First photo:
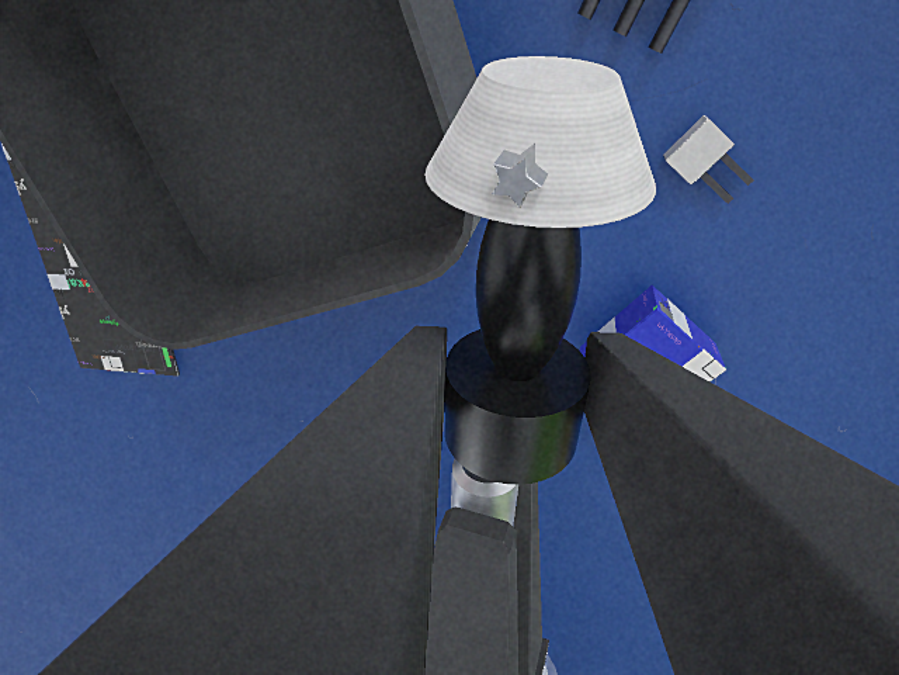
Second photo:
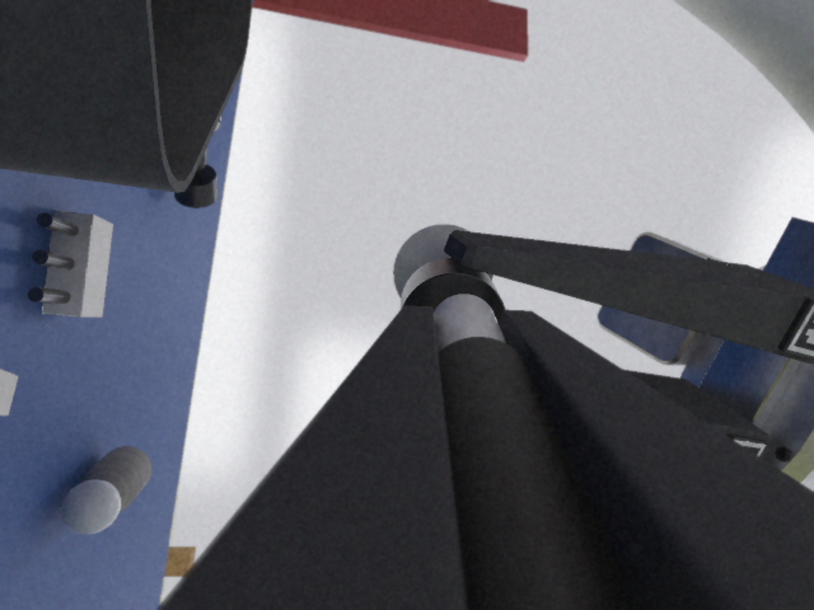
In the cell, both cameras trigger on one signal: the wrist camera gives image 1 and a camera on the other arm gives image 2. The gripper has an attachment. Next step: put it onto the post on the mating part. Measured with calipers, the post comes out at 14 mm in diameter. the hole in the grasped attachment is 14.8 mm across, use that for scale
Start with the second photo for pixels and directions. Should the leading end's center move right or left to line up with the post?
right

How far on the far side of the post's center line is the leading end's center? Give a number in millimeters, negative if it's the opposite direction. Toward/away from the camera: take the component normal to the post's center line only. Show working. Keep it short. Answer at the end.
The second photo: leading end at (453, 326), post at (462, 322)
The first photo: leading end at (510, 433), post at (486, 463)
Let g be the gap along the axis, d the offset away from the second photo's camera, and s the offset to the right in the second photo
s ≈ -2.2 mm
In the second photo it looks -0.4 mm out along the axis: 0.32 g - 0.95 d - 0.03 s = -0.4
In the first photo it looks 6.1 mm out along the axis: 0.66 g - 0.33 d - 0.68 s = 6.1
Solving: g = 8.7 mm, d = 3.4 mm
Answer: 3.4

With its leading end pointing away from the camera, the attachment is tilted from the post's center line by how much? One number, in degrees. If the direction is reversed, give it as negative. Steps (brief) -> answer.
Leading end at (453, 326)
50 mm back along its center line: (443, 275)
If it were straight, that would be at (444, 275)
The difference has a component of 0.8 px towards the camera
At about 3.03 px/mm, that's 0.8 / 3.03 = 0.3 mm
Its tail end leans asin(0.3 / 50) = 0° that way
Answer: 0
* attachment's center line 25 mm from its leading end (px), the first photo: (521, 329)
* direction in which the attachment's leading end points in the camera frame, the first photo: [-0.02, 0.79, 0.61]
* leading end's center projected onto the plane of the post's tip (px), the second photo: (455, 339)
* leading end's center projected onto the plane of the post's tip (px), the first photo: (506, 463)

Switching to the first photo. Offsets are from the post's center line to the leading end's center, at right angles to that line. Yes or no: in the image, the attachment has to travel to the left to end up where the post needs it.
Yes

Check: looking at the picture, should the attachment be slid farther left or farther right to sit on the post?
Farther left
